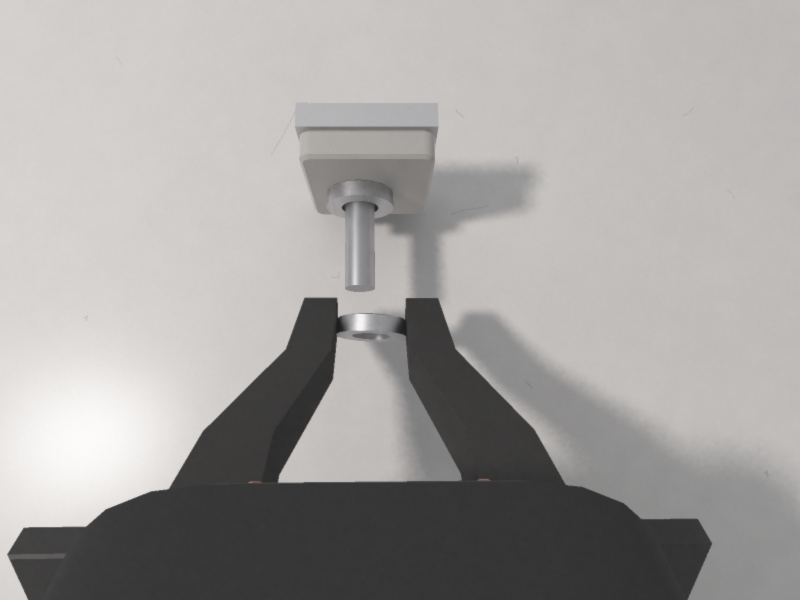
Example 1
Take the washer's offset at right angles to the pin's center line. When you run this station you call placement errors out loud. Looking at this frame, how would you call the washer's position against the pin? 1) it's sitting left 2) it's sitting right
2
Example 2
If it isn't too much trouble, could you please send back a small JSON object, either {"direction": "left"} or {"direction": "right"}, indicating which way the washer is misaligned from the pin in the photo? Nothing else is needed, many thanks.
{"direction": "right"}
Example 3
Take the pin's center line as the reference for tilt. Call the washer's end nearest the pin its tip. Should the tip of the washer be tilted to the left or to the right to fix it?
The tip should be tilted to the left.
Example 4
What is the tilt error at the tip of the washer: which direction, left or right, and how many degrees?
Right, 2°
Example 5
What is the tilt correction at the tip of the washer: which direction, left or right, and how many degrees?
Left, 2°
